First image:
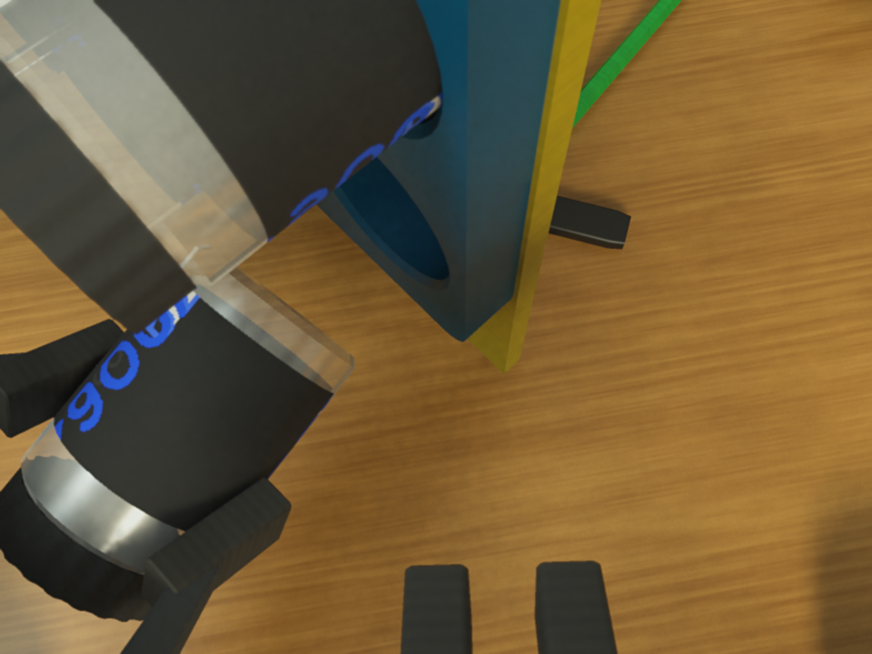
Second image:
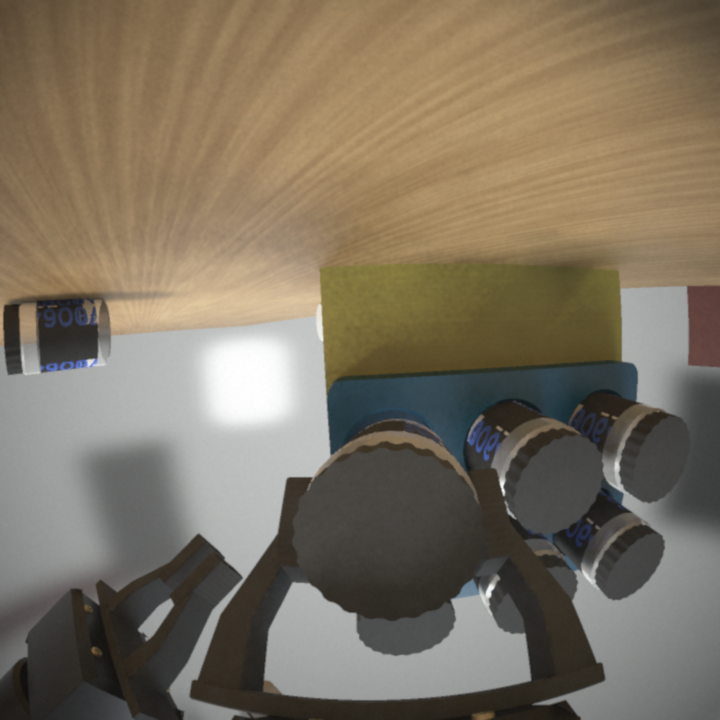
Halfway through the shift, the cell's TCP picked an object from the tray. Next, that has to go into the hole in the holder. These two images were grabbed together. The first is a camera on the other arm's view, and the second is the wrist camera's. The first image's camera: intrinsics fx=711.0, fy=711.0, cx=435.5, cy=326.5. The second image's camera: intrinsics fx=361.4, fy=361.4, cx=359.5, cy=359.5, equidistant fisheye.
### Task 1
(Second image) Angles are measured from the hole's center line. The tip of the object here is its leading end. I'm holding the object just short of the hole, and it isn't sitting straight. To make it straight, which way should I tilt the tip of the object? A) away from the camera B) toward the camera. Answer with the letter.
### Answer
B
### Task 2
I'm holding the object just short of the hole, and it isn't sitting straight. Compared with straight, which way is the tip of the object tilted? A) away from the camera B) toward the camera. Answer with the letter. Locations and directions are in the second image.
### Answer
A
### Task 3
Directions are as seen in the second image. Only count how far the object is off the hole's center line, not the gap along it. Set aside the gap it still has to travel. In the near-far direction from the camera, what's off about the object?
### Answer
It's too near the camera.
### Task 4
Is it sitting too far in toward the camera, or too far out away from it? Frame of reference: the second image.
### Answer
Too far in toward the camera
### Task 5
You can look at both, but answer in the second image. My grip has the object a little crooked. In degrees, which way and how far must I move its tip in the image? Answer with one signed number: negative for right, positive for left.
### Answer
5°
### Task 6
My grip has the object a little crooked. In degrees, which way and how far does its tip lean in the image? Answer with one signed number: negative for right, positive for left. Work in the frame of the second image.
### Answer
-5°
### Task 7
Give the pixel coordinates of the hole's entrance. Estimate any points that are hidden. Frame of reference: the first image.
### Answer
[376, 207]
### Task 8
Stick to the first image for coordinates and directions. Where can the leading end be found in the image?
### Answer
[282, 301]
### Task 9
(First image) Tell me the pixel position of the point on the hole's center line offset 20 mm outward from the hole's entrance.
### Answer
[318, 254]
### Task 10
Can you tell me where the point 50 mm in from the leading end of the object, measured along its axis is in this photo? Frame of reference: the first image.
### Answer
[157, 457]
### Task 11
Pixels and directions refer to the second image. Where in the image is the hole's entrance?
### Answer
[392, 457]
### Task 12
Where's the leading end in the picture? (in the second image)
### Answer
[396, 473]
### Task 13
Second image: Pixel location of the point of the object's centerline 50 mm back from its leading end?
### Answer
[392, 506]
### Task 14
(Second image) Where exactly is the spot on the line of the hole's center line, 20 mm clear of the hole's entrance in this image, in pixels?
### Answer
[396, 470]
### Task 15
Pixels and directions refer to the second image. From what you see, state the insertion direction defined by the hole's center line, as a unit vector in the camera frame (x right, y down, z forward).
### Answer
[-0.02, -0.09, 1.00]
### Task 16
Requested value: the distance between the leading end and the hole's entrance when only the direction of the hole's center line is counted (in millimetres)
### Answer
34.3 mm
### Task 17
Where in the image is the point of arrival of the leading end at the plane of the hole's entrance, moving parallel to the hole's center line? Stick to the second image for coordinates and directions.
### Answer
[389, 449]
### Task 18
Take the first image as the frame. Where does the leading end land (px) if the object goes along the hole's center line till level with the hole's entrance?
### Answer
[382, 220]
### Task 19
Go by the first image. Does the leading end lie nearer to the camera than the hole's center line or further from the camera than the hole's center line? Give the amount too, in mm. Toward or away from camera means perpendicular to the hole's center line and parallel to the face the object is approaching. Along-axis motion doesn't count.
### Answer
Further, 3.6 mm
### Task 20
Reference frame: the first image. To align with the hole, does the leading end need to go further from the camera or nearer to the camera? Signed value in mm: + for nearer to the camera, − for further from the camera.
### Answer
3.6
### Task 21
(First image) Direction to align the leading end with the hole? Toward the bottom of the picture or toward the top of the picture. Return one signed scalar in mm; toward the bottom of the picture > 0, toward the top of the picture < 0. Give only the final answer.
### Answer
-3.6
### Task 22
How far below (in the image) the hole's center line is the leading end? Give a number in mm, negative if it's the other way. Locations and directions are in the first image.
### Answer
3.6
